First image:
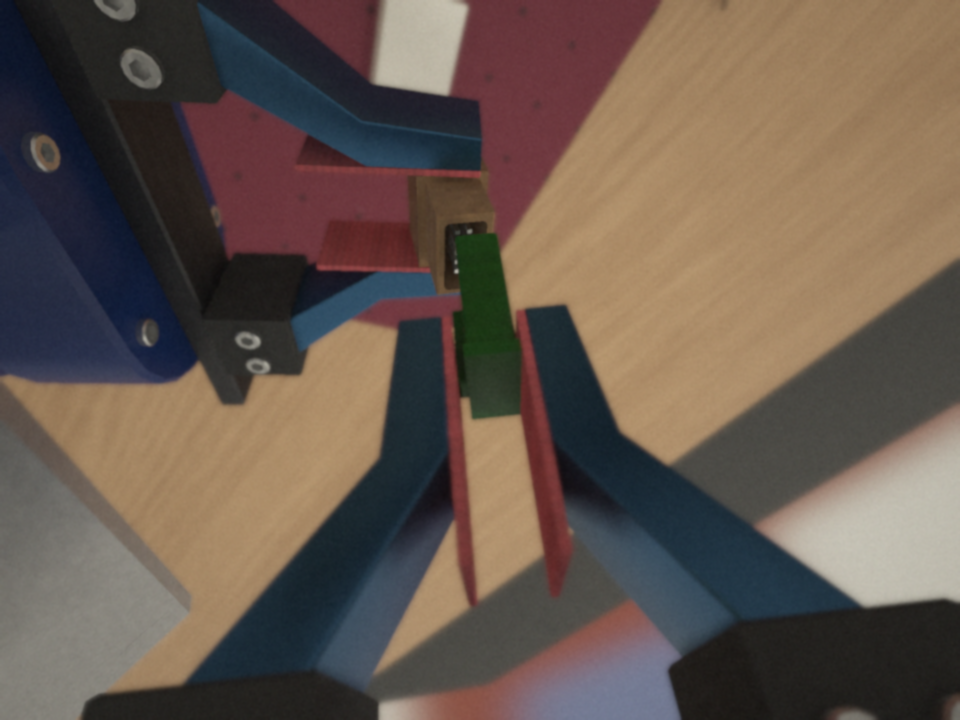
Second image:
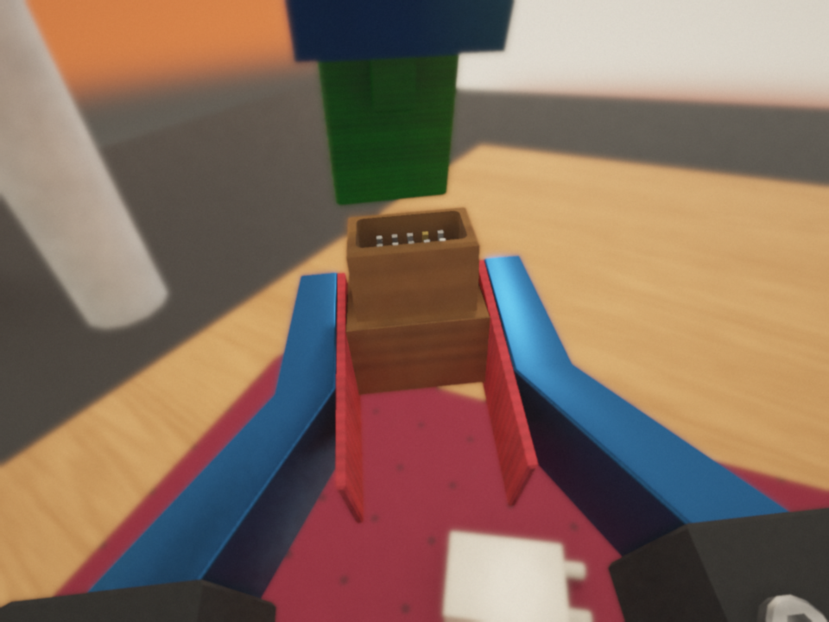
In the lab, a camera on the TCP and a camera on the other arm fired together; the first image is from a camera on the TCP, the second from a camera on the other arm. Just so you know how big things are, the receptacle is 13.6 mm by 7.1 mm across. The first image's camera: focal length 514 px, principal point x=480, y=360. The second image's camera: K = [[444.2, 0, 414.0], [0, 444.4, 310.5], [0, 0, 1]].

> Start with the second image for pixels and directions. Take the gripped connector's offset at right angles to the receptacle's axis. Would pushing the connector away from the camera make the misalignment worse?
Yes
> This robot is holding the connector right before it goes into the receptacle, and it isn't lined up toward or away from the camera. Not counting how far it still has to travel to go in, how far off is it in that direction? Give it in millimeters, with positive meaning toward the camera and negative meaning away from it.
-0.8 mm
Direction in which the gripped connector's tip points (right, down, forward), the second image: [-0.02, 0.66, 0.75]
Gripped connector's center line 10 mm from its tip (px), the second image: x=386, y=101
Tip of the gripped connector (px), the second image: x=388, y=186
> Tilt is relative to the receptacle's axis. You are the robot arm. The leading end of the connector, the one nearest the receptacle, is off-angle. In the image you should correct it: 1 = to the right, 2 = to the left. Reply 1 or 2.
1
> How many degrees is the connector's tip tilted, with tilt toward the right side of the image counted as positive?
-4°
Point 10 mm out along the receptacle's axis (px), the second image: x=404, y=149
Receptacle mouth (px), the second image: x=409, y=228
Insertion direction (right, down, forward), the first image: [-0.23, -0.73, 0.64]
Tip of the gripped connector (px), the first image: x=478, y=266
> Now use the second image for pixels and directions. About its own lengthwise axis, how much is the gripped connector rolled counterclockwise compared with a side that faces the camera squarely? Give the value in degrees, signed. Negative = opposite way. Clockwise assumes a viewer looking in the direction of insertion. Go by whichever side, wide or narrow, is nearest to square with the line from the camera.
9
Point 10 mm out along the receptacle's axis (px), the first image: x=478, y=295
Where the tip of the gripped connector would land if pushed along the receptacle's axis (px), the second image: x=392, y=226
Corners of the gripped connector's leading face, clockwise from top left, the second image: x=331, y=176, x=435, y=167, x=448, y=196, x=336, y=208
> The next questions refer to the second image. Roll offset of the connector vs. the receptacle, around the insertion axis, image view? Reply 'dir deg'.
ccw 7
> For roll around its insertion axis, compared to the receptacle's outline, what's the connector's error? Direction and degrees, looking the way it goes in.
Counterclockwise 7°
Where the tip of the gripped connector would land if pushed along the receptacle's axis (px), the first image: x=470, y=246
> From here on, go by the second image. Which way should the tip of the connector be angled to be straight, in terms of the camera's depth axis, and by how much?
Toward the camera, 8°
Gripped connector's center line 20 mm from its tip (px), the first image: x=491, y=364
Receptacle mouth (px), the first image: x=464, y=257
